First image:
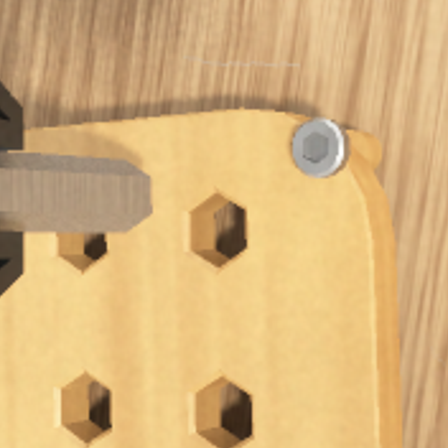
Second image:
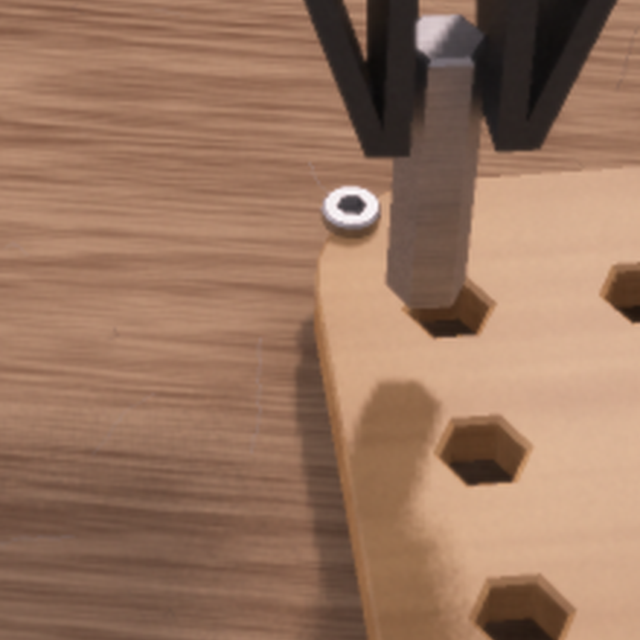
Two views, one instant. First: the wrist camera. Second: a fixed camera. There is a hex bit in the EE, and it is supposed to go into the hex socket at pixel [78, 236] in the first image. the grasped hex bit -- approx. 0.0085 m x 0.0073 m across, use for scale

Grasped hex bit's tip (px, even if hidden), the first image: (128, 196)
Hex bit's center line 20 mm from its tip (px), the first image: (16, 192)
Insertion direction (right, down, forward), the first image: [0.55, 0.01, 0.84]
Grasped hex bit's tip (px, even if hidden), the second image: (425, 286)
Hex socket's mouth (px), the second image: (483, 450)
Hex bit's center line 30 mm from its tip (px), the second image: (443, 67)
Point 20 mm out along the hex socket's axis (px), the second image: (499, 316)
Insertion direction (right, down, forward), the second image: [0.02, 0.73, 0.68]
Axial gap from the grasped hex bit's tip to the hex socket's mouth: 9.5 mm
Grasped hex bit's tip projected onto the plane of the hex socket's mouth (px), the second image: (420, 347)
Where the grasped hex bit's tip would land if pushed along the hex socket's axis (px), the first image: (173, 197)
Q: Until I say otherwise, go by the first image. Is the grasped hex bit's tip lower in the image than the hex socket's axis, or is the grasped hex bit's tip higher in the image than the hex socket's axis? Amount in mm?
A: Higher, 4.9 mm
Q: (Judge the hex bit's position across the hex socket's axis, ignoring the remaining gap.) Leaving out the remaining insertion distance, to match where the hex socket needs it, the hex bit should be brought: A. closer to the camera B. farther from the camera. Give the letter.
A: B
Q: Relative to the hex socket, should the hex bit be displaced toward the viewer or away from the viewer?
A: Away from the viewer
